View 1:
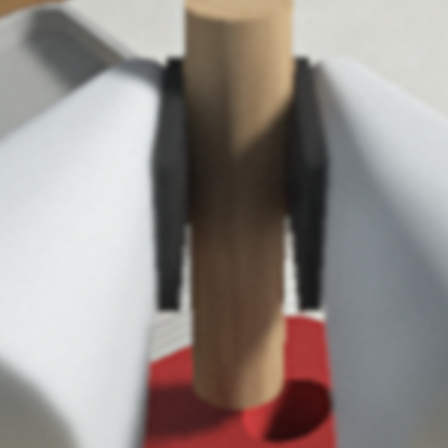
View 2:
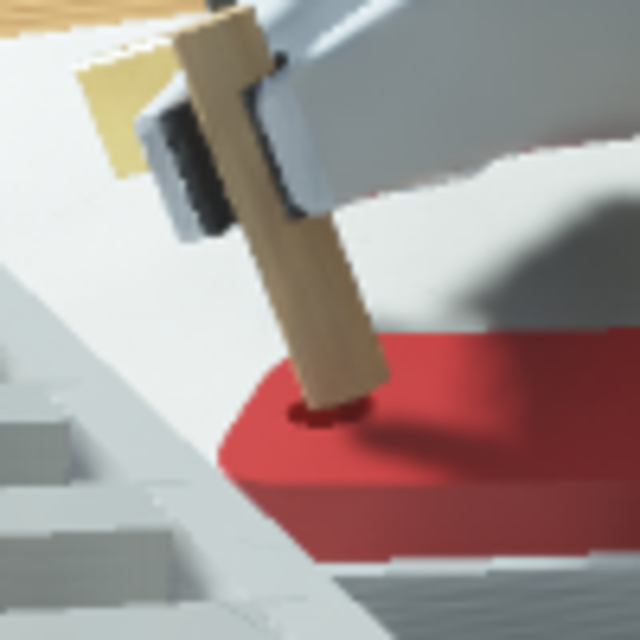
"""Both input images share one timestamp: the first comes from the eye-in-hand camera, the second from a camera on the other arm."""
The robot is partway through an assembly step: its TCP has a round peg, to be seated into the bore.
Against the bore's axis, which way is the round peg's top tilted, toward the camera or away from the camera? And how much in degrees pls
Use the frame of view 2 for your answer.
Away, 10.6°
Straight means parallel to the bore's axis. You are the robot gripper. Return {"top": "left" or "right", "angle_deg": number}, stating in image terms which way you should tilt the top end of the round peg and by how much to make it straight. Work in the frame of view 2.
{"top": "right", "angle_deg": 12.1}
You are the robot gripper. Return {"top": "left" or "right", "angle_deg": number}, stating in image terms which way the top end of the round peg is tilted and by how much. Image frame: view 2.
{"top": "left", "angle_deg": 12.1}
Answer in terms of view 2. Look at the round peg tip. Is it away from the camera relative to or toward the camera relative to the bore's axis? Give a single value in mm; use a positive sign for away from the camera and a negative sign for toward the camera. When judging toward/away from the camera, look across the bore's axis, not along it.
-4.4
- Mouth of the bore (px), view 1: (288, 409)
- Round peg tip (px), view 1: (237, 379)
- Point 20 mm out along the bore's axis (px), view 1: (233, 250)
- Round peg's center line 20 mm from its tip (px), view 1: (237, 209)
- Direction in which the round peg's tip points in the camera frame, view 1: [0.00, 0.90, 0.43]
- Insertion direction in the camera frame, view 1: [0.28, 0.87, 0.40]
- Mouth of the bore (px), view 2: (331, 408)
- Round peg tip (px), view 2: (349, 390)
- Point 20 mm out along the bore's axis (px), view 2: (305, 225)
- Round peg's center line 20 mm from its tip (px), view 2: (280, 204)
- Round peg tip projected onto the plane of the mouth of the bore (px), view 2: (354, 422)
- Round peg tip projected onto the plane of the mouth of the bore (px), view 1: (246, 404)
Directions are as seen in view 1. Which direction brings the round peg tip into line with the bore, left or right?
Right
